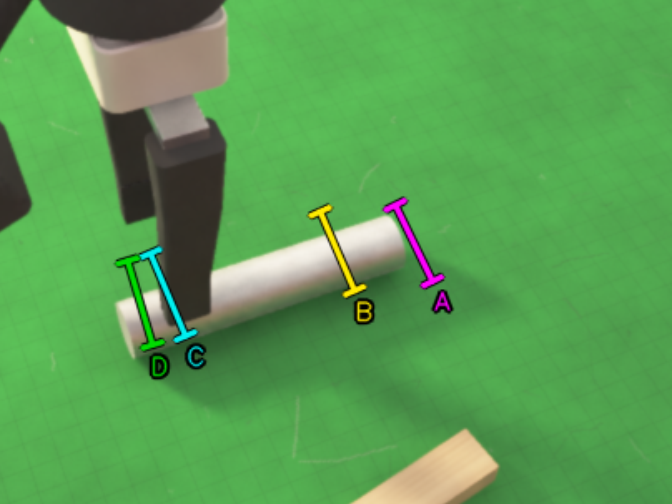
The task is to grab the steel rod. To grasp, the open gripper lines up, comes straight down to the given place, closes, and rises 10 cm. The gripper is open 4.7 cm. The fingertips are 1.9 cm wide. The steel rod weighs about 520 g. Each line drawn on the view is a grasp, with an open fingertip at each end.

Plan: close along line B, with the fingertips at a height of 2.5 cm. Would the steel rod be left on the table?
Yes
